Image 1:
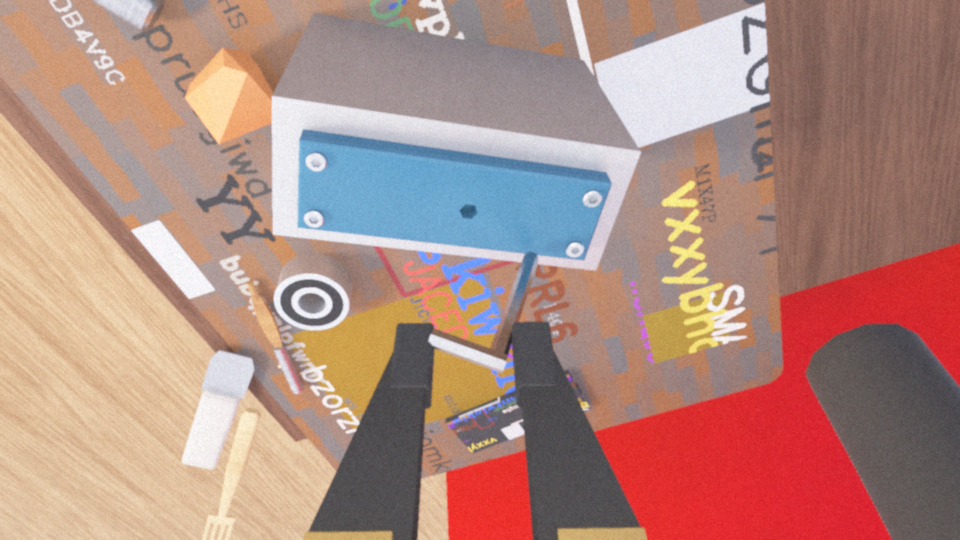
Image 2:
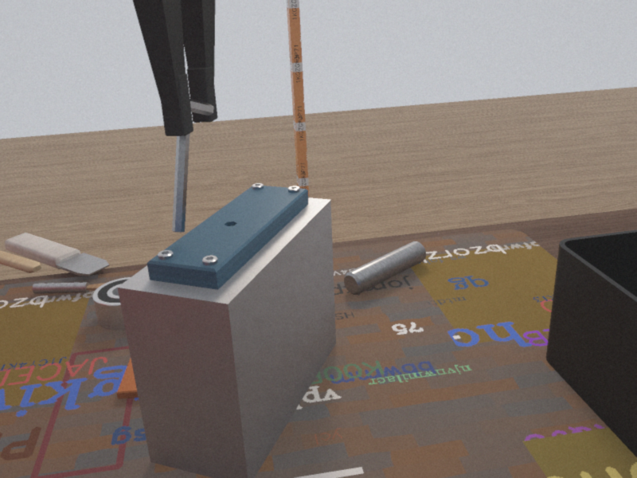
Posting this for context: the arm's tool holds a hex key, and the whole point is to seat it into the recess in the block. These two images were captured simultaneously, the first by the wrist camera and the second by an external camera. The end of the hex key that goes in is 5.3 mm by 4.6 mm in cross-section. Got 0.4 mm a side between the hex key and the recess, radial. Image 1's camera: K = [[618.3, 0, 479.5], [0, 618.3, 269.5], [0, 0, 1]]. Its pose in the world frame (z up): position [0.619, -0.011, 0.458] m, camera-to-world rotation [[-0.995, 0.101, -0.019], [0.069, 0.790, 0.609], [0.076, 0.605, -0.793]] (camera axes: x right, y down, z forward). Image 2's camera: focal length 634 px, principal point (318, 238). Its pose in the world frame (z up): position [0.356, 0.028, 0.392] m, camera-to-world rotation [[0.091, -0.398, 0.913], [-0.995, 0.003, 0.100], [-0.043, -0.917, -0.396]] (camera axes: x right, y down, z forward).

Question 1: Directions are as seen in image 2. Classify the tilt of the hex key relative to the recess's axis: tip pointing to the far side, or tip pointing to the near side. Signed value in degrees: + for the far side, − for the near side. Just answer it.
-16
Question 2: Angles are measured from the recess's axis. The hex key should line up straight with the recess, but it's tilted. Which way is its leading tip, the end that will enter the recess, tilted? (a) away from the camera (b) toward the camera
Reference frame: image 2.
b
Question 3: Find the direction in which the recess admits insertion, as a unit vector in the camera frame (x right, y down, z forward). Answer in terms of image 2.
[0.04, 0.92, 0.40]
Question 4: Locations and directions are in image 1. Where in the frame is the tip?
(531, 257)
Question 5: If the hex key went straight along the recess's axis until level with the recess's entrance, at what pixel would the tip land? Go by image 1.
(529, 249)
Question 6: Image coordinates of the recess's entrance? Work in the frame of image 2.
(230, 223)
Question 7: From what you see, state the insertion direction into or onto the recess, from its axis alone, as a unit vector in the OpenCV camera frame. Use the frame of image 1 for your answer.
[-0.08, -0.60, 0.79]
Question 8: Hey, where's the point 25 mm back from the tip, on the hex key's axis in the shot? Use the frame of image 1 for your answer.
(516, 299)
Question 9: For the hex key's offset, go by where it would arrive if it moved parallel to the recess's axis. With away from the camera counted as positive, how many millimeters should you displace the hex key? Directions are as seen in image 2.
14 mm
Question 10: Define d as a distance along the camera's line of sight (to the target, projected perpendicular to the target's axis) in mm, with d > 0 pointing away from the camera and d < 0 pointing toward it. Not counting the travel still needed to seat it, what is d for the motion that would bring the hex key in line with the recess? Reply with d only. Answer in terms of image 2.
14
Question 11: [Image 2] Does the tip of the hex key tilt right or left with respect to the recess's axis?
left
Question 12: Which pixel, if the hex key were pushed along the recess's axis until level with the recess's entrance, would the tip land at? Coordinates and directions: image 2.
(179, 241)
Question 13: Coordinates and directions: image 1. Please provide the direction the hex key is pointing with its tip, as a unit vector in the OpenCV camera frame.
[0.25, -0.54, 0.81]
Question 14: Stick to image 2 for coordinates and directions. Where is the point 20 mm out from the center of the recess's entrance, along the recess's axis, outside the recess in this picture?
(226, 181)
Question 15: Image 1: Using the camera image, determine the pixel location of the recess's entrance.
(468, 211)
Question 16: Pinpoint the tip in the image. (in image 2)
(178, 231)
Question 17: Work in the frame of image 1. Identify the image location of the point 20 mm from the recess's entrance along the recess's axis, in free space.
(472, 246)
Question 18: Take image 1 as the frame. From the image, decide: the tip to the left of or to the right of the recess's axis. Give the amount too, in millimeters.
18 mm right
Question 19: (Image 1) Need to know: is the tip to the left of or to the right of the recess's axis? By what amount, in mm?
18 mm right
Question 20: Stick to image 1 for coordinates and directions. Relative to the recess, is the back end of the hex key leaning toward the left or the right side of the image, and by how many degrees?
Toward the left side, 18 degrees
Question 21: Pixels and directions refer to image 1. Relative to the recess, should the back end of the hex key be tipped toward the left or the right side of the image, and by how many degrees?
Toward the right side, 18 degrees
